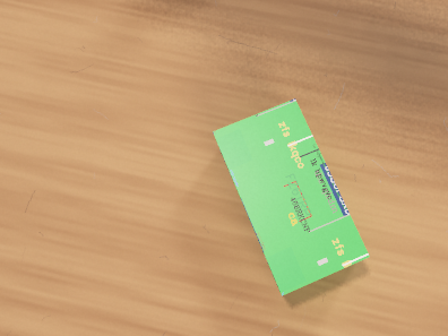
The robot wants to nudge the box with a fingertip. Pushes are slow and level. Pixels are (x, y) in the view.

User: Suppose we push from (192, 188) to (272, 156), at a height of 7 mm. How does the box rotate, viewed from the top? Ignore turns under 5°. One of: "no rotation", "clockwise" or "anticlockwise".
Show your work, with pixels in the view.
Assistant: In the view, it goes mostly right.
The center of mass is at (287, 198).
The push's line passes above the center of mass.
Pushing right, above the center of mass, turns it clockwise.
Answer: clockwise
